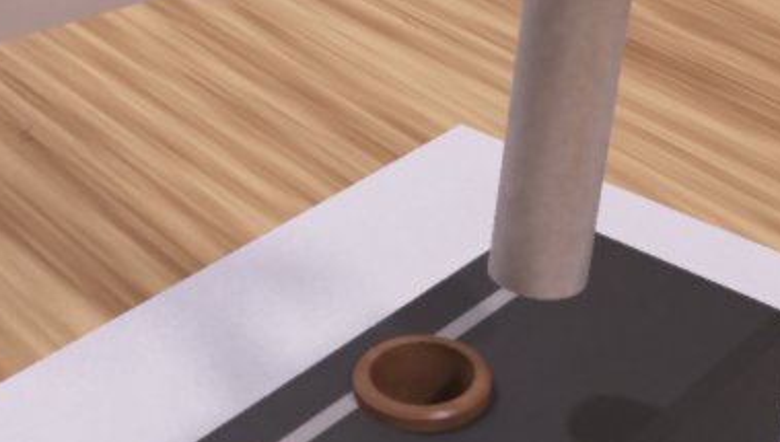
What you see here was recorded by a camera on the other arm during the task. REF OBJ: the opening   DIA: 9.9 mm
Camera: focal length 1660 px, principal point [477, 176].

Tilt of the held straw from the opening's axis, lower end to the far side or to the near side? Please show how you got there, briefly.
If it were straight, the held straw would be seen about 57° from end-on
It's seen about 62° from end-on
Its rear end leans 62 - 57 = 5° to the far side, so its lower end points to the near side
=> Near side
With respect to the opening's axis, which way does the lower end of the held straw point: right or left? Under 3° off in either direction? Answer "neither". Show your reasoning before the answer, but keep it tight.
Lower end at [537, 274]
20 mm back along its center line: [567, 68]
If it were straight, that would be at [548, 74]
The difference has a component of 19.6 px right
At about 11.86 px/mm, that's 19.6 / 11.86 = 1.7 mm
Its rear end leans asin(1.7 / 20) = 5° that way, so its lower end points left
=> Left
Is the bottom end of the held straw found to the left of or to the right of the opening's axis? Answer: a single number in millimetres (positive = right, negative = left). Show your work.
Lower end at [537, 274], opening at [422, 372]
Gap along the axis ≈ 11.2 mm
Pushed straight in, it lands at [531, 374]
Its miss has a component of 109.4 px right
Scale that way ≈ 10.73 px/mm
Offset = 109.4 / 10.73 = 10.2 mm
=> 10.2
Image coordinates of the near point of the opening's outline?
[419, 405]
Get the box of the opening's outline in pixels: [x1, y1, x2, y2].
[369, 341, 475, 405]
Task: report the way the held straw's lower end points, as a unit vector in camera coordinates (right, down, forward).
[-0.11, 0.90, 0.42]
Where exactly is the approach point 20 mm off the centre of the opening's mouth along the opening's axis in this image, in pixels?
[425, 187]
